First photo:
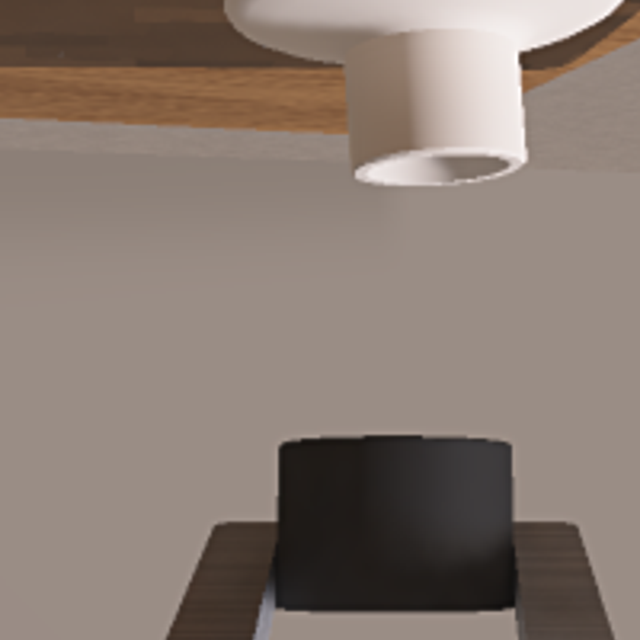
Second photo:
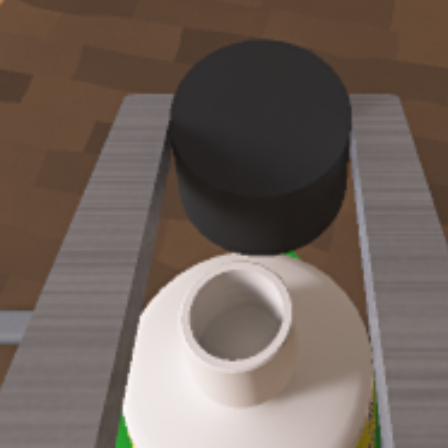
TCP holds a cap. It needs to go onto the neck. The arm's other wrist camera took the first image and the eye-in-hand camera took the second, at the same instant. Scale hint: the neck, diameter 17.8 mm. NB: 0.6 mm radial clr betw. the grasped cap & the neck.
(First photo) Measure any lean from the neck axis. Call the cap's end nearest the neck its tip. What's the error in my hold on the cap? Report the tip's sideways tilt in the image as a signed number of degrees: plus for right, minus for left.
3.7°
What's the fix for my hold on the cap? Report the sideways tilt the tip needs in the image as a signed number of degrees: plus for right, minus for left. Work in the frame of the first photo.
-3.7°
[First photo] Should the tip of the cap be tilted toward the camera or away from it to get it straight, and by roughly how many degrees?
Toward the camera, 4.3°
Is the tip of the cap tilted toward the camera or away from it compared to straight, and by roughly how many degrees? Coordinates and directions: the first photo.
Away from the camera, 4.3°
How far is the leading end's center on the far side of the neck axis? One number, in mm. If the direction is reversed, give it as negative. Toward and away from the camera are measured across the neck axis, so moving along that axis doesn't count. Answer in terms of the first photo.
+5.7
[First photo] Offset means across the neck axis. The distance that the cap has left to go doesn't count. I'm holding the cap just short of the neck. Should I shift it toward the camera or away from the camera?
I should shift it toward the camera.
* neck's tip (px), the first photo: (438, 169)
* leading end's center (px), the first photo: (395, 444)
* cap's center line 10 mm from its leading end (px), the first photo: (395, 545)
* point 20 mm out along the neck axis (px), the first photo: (452, 368)
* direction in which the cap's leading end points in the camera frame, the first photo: [0.00, -0.97, 0.23]
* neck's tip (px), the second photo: (236, 313)
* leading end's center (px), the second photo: (262, 177)
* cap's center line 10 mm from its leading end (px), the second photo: (261, 138)
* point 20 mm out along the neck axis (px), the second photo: (222, 242)
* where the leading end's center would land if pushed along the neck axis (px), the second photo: (276, 277)
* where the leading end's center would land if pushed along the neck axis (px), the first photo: (380, 183)
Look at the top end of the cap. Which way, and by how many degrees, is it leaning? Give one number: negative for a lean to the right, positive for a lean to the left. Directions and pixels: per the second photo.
-2.9°
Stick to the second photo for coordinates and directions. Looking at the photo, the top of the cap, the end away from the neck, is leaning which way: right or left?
right
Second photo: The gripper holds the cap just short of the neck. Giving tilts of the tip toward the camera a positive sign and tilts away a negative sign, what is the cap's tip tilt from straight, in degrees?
-4.9°
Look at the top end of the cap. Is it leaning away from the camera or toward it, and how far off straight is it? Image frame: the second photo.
Toward the camera, 4.9 degrees
